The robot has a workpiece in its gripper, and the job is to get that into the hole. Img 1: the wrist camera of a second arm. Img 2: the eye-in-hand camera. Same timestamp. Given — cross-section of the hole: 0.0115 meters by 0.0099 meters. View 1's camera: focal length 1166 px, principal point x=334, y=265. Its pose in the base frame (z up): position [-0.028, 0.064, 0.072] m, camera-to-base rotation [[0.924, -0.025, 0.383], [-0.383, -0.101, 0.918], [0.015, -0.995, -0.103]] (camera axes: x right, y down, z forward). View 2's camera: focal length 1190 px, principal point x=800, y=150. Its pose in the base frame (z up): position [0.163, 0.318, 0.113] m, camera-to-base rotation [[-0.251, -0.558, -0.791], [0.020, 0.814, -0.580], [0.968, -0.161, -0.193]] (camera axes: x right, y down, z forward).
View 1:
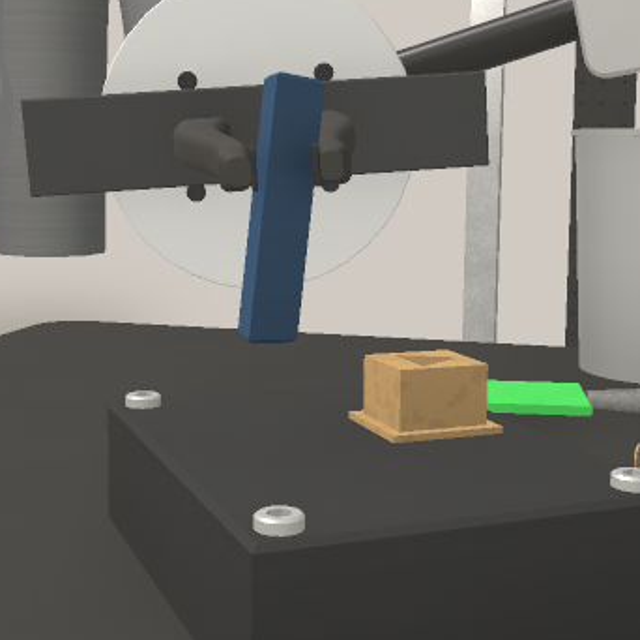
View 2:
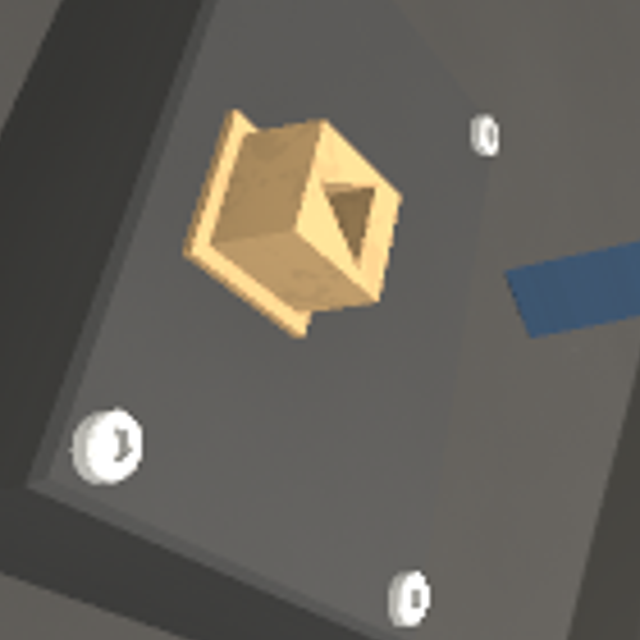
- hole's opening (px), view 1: x=425, y=359
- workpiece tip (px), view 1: x=260, y=340
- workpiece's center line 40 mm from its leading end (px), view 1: x=287, y=89
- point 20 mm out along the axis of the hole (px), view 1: x=427, y=245
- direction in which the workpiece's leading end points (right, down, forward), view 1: [-0.11, 0.99, 0.07]
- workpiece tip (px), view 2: x=522, y=296
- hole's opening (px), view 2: x=351, y=212
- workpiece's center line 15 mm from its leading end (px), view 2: x=620, y=275
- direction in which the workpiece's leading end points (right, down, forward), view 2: [-0.94, 0.22, 0.27]
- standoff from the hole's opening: 5.7 mm
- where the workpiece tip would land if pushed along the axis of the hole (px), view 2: x=484, y=302
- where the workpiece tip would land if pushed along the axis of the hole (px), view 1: x=260, y=375

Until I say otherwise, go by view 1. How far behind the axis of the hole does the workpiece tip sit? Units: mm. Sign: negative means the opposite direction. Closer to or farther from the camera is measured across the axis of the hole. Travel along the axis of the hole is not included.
-17.0

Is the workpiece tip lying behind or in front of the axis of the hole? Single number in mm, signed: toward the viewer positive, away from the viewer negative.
17.0

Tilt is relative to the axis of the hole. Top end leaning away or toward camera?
away

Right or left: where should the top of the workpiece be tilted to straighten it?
left

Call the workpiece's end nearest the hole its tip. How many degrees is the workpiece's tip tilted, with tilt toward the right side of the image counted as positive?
-5°

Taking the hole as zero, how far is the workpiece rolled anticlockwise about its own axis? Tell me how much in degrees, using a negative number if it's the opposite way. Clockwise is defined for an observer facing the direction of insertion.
-8
